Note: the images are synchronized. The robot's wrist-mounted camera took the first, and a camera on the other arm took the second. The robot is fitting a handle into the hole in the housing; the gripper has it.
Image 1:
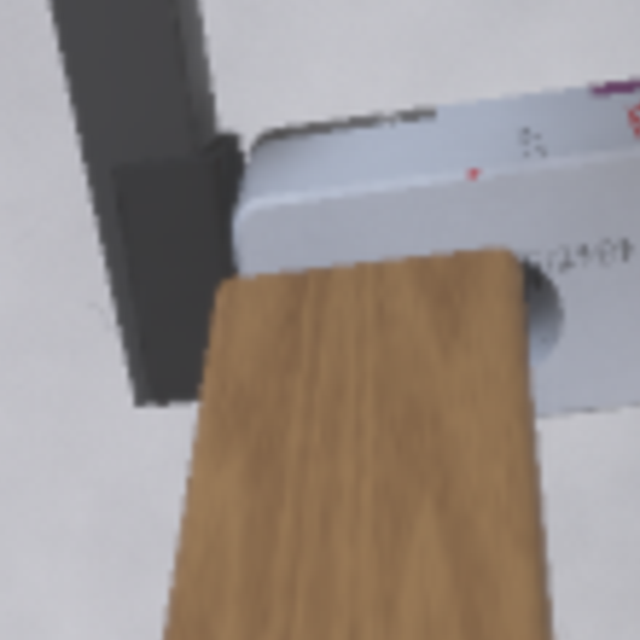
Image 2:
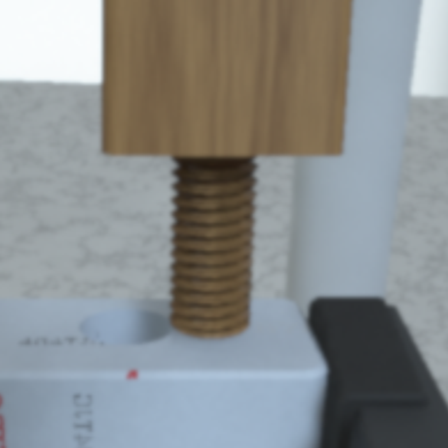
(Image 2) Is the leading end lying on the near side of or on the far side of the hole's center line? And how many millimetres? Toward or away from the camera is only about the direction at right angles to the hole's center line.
1.4 mm to the near side
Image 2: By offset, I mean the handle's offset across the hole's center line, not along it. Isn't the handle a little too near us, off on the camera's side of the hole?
Yes
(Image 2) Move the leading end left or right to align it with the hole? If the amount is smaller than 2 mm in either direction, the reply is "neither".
left
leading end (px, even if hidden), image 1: (386, 317)
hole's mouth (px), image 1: (499, 318)
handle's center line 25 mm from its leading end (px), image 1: (383, 417)
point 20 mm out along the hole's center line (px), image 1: (507, 396)
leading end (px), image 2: (209, 324)
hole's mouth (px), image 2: (126, 326)
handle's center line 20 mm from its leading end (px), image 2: (214, 158)
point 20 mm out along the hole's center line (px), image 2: (125, 164)
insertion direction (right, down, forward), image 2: [0.00, 0.92, 0.39]
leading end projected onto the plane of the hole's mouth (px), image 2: (209, 331)
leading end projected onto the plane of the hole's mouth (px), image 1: (386, 313)
